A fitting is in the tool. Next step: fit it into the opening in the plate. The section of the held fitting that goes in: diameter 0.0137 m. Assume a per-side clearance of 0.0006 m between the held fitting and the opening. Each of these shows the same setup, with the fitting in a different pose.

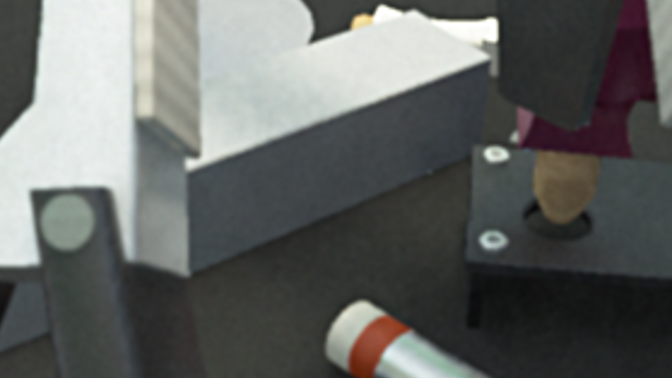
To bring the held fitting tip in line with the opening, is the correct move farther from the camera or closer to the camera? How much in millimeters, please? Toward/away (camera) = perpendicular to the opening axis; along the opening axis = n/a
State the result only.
0 mm
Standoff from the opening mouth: 1 mm

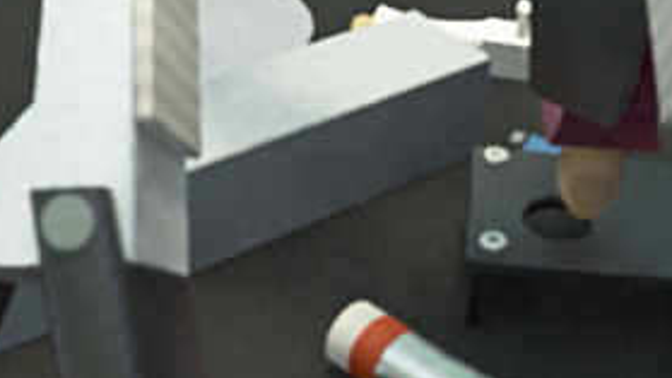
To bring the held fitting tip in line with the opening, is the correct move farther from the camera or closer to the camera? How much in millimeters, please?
Farther, 2 mm
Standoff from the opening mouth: 5 mm

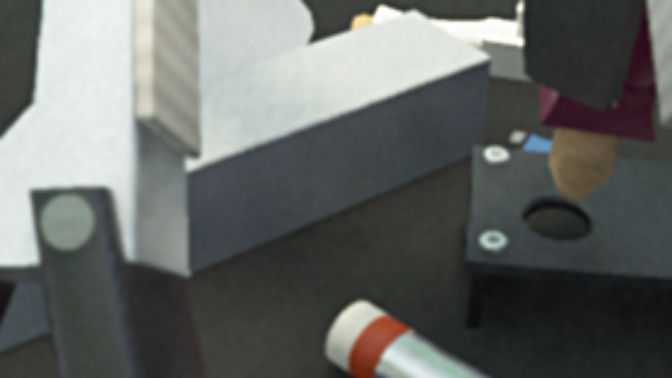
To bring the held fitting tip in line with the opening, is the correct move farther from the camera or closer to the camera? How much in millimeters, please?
Farther, 1 mm
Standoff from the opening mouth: 9 mm

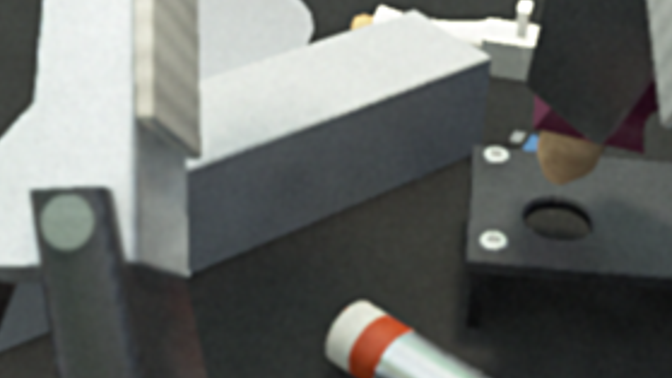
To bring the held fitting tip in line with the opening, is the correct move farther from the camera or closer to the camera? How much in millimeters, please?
Closer, 4 mm
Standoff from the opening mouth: 9 mm

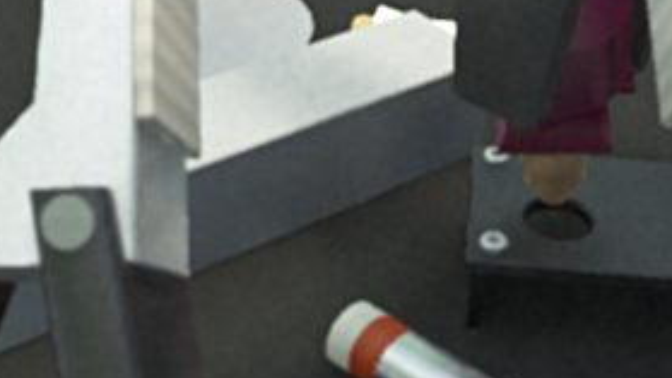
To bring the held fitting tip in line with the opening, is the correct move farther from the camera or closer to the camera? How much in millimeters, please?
Closer, 5 mm
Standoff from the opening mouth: 3 mm

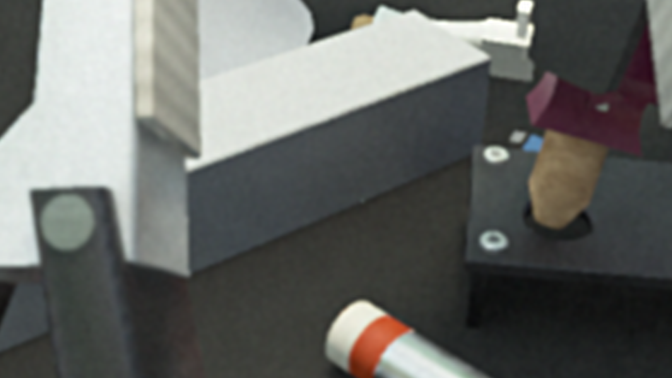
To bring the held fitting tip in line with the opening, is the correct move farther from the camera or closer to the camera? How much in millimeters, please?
Farther, 5 mm
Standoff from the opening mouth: 2 mm

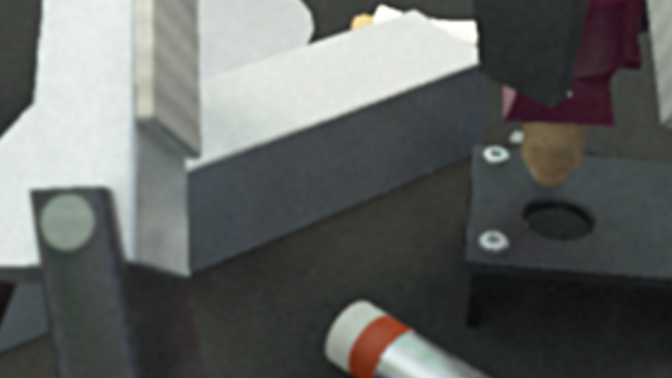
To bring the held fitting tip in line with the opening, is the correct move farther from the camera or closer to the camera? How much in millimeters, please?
Closer, 10 mm
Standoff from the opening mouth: 3 mm

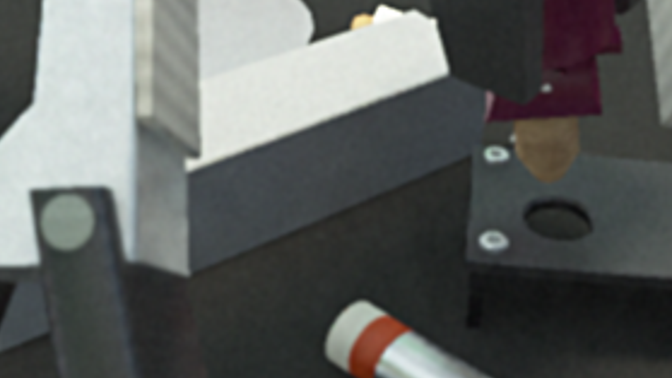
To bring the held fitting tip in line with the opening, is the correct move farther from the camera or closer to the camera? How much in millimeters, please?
Closer, 3 mm
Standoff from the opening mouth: 9 mm
